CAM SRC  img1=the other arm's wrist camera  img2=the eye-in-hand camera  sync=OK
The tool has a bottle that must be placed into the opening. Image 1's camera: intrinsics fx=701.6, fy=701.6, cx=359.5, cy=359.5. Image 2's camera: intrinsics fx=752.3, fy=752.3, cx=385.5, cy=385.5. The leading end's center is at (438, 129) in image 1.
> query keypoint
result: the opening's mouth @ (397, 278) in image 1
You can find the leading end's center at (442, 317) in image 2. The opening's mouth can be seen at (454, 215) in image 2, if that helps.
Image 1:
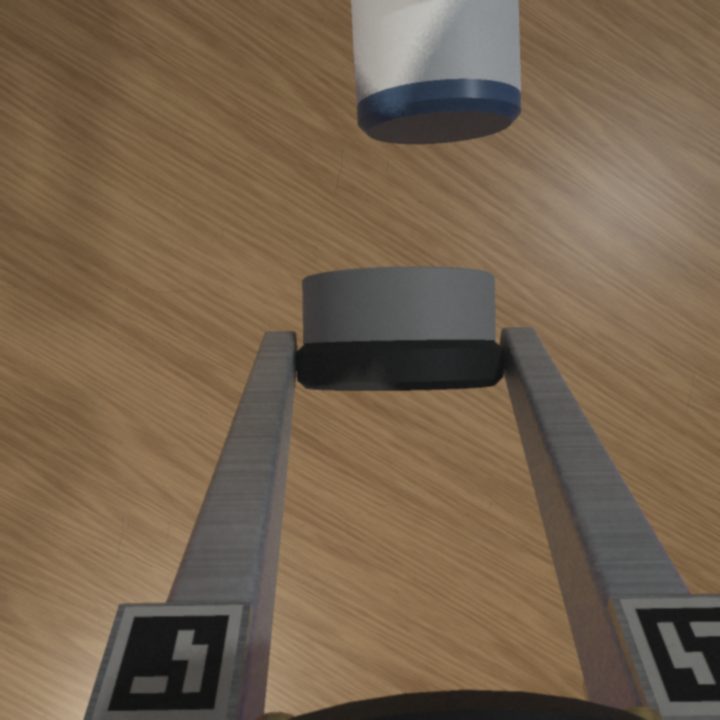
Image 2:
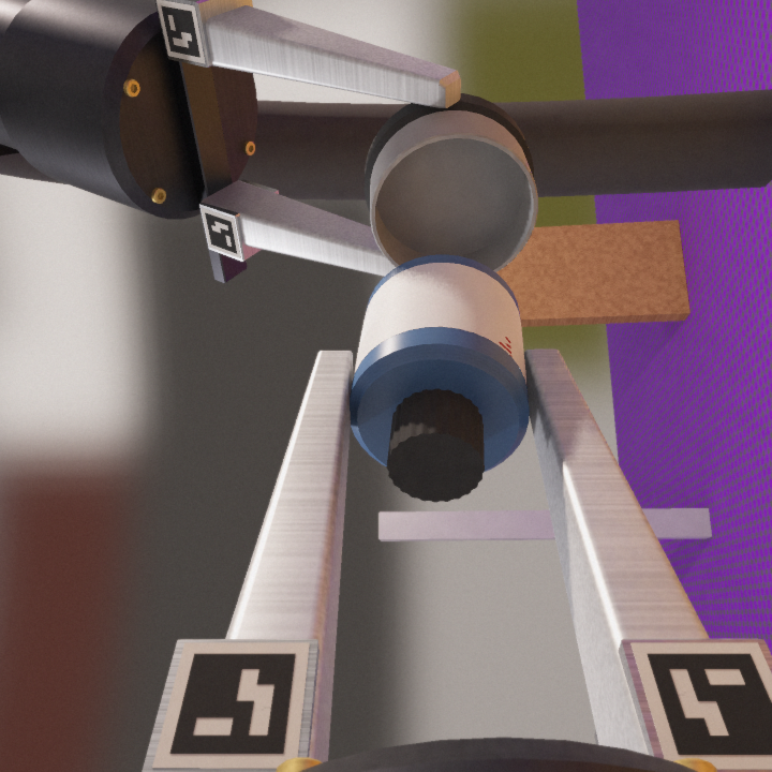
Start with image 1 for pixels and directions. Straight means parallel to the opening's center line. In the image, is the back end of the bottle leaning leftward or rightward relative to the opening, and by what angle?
Leftward, 2°
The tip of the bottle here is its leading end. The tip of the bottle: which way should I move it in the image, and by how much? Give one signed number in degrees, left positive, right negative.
2°
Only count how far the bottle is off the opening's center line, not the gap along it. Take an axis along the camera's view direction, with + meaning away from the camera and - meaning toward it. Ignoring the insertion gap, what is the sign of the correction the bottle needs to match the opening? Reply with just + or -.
+
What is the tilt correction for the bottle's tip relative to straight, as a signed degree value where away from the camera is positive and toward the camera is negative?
-6°
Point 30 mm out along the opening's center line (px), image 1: (395, 143)
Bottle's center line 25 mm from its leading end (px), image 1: (433, 8)
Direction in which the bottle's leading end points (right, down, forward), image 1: [0.05, 0.99, 0.10]
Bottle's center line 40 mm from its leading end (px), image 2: (436, 436)
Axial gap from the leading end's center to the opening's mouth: 31 mm
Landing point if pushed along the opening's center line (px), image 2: (433, 247)
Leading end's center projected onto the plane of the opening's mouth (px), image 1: (441, 275)
